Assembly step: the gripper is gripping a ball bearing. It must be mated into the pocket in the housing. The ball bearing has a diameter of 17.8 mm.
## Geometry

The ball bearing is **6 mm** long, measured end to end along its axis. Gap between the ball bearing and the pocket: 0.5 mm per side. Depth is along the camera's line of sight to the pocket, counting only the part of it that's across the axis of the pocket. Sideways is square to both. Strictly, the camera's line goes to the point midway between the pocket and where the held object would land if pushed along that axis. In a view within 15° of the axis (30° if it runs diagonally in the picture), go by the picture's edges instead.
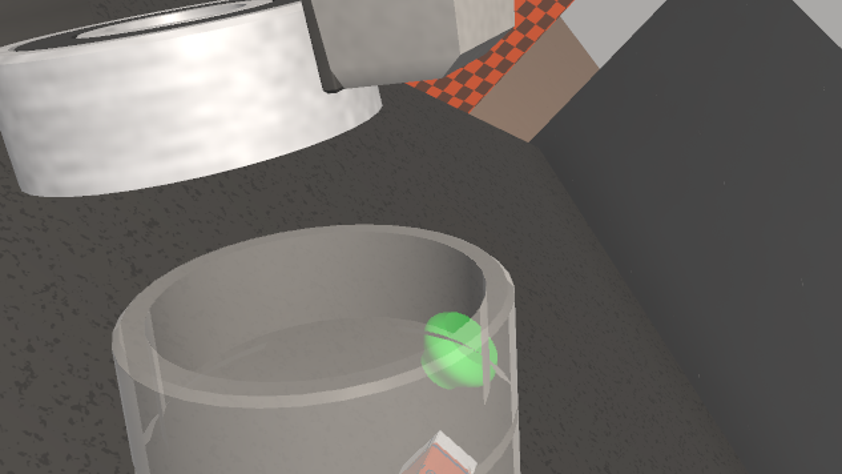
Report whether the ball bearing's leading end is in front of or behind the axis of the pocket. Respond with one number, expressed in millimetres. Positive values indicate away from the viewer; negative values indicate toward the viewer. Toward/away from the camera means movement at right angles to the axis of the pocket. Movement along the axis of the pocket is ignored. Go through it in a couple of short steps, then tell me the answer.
Leading end at x=211, y=138, pocket at x=322, y=294
Gap along the axis ≈ 10.1 mm
Pushed straight in, it lands at x=234, y=312
Its miss has a component of 4.1 px toward the viewer
Scale that way ≈ 7.7 px/mm
Offset = 4.1 / 7.7 = 0.5 mm
Final answer: -0.5
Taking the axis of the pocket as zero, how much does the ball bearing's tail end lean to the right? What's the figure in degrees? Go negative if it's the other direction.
-8
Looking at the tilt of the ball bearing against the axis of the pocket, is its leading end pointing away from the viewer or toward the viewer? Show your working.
If it were straight, the ball bearing would be seen about 74° from end-on
It's seen about 80° from end-on
Its tail end leans 80 - 74 = 6° away from the viewer, so its leading end points toward the viewer
Final answer: toward
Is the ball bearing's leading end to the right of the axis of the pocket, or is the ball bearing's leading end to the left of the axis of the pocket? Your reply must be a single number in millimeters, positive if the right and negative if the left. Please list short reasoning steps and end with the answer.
Leading end at x=211, y=138, pocket at x=322, y=294
Gap along the axis ≈ 10.1 mm
Pushed straight in, it lands at x=234, y=312
Its miss has a component of 89.2 px to the left
Scale that way ≈ 18.79 px/mm
Offset = 89.2 / 18.79 = 4.7 mm
Final answer: -4.7
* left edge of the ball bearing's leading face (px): x=23, y=179
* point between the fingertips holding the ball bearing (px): x=208, y=94
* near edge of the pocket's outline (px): x=339, y=375
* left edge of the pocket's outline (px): x=144, y=321
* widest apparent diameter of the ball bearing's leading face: 370 px
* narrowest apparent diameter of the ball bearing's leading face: 62 px
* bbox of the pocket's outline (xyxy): [144, 232, 486, 381]
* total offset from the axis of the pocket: 4.8 mm
